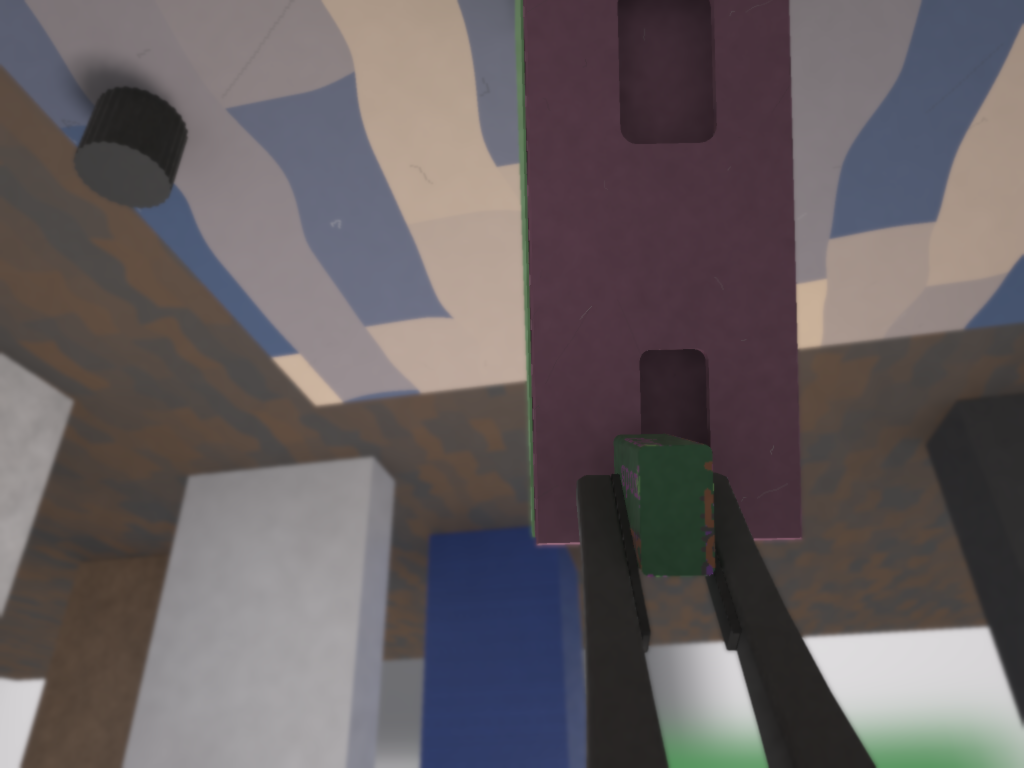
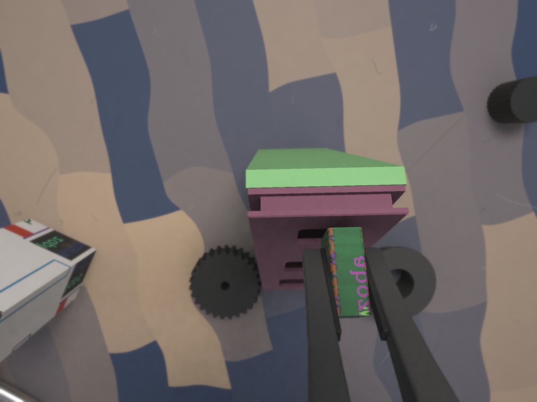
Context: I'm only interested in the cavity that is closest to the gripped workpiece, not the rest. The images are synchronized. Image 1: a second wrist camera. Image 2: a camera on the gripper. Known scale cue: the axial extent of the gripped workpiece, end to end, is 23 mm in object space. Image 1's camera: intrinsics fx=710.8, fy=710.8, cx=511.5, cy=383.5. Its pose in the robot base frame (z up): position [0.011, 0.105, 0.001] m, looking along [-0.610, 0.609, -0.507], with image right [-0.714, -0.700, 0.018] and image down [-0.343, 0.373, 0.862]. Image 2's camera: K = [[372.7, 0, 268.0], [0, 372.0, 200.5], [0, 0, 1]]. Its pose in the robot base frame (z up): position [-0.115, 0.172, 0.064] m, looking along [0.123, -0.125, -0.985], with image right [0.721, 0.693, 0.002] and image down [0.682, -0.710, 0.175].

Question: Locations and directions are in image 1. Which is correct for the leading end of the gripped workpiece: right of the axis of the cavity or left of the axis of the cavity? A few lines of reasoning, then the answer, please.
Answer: Leading end at [644, 486], cavity at [675, 405]
Gap along the axis ≈ 2.9 mm
Pushed straight in, it lands at [640, 484]
Its miss has a component of 34.2 px left
Scale that way ≈ 6.07 px/mm
Offset = 34.2 / 6.07 = 5.6 mm
Answer: left

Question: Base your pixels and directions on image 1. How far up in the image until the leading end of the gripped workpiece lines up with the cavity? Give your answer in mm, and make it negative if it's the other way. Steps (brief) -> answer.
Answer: Leading end at [644, 486], cavity at [675, 405]
Gap along the axis ≈ 2.9 mm
Pushed straight in, it lands at [640, 484]
Its miss has a component of 78.4 px down in the image
Scale that way ≈ 6.07 px/mm
Offset = 78.4 / 6.07 = 12.9 mm
Answer: 12.9

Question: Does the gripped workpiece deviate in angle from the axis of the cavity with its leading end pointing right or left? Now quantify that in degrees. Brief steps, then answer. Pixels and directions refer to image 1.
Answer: Leading end at [644, 486]
20 mm back along its center line: [671, 506]
If it were straight, that would be at [672, 507]
The difference has a component of 0.5 px left
At about 7.55 px/mm, that's 0.5 / 7.55 = 0.1 mm
Its tail end leans asin(0.1 / 20) = 0° that way
Answer: 0 degrees
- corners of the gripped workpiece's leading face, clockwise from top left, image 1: [613, 434], [672, 433], [675, 538], [615, 539]
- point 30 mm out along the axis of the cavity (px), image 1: [730, 411]
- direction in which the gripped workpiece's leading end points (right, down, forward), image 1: [0.01, 0.01, 1.00]
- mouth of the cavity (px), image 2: [314, 236]
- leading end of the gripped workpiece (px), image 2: [339, 234]
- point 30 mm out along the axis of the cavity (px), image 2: [320, 333]
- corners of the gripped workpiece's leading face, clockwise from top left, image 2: [327, 227], [362, 226], [350, 241], [320, 242]
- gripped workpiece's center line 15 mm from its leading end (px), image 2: [344, 286]
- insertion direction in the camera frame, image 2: [-0.02, -0.94, 0.34]
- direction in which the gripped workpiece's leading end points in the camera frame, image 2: [-0.02, -0.94, 0.34]
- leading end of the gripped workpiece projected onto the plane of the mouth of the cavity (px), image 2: [339, 225]

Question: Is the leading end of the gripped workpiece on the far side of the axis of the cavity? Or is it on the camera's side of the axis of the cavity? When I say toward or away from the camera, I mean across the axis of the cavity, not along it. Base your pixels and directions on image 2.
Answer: camera's side

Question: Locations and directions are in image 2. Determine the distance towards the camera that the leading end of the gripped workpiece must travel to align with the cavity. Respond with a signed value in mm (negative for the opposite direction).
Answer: -11.7
